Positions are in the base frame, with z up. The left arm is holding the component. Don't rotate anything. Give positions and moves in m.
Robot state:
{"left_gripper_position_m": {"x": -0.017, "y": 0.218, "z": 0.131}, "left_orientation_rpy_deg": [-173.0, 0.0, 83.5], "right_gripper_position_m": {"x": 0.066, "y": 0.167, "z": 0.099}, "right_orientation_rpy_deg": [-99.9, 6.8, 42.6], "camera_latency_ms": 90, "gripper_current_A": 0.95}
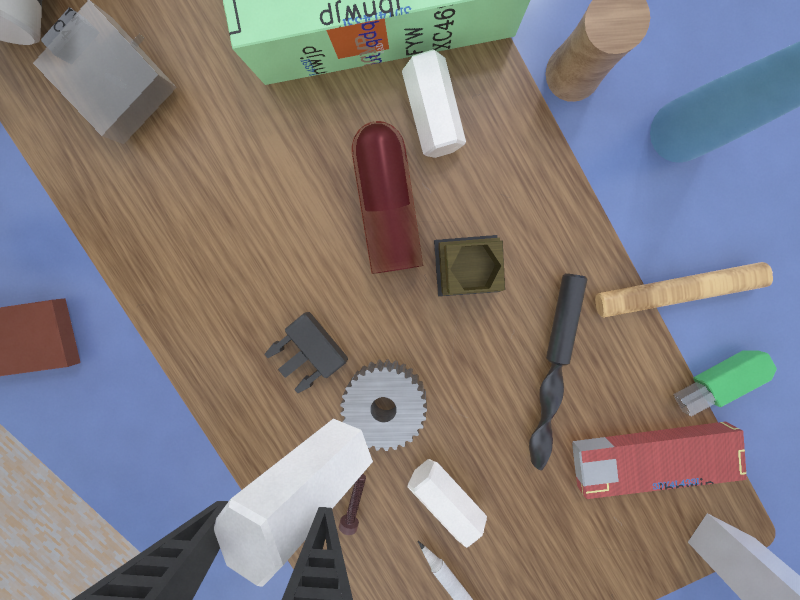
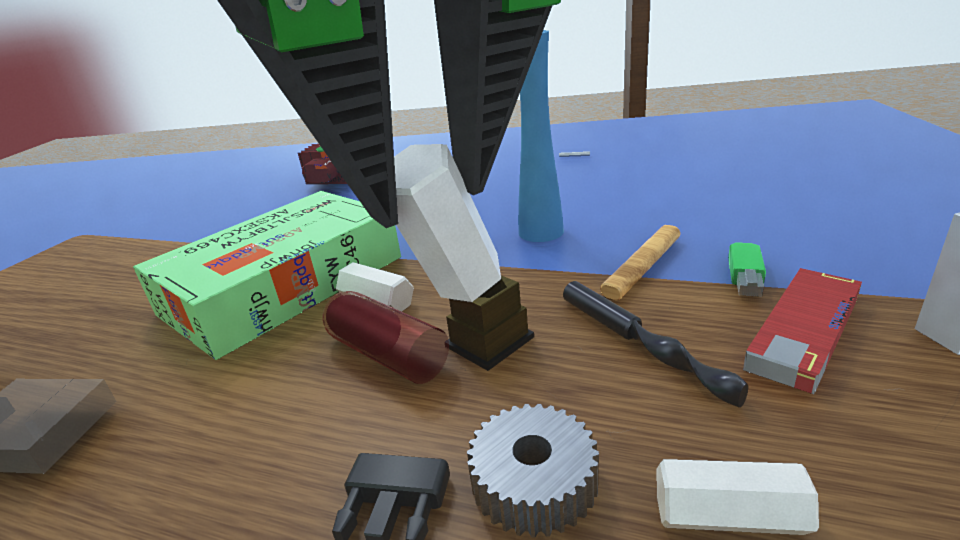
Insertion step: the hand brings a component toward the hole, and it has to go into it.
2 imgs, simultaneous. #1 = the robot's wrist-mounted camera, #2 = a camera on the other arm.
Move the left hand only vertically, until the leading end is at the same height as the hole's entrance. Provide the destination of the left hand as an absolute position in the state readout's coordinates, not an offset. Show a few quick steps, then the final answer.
Now at {"x": -0.017, "y": 0.218, "z": 0.131}
Move by {"x": 0.000, "y": 0.000, "z": -0.052}
x: -0.017 + 0.000 = -0.017
y: 0.218 + 0.000 = 0.218
z: 0.131 - 0.052 = 0.079
Answer: {"x": -0.017, "y": 0.218, "z": 0.079}
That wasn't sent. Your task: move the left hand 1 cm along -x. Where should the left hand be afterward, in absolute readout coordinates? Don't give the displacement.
{"x": -0.027, "y": 0.218, "z": 0.131}
